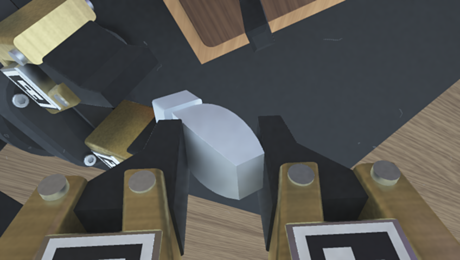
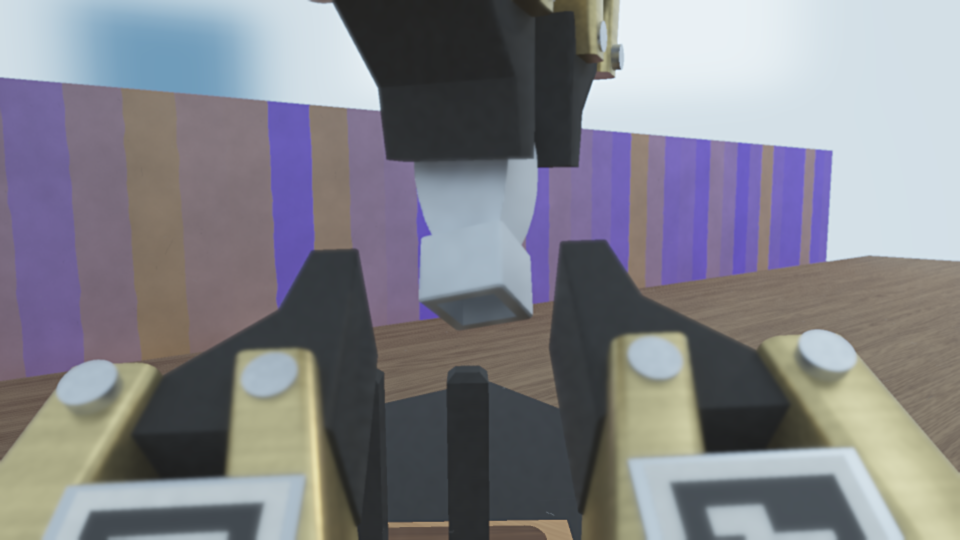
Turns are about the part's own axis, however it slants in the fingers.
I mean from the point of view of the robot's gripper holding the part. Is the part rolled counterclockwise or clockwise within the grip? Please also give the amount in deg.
4 deg counterclockwise
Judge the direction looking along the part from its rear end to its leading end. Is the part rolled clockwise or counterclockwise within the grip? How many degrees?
4 deg counterclockwise
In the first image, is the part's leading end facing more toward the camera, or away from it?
Away
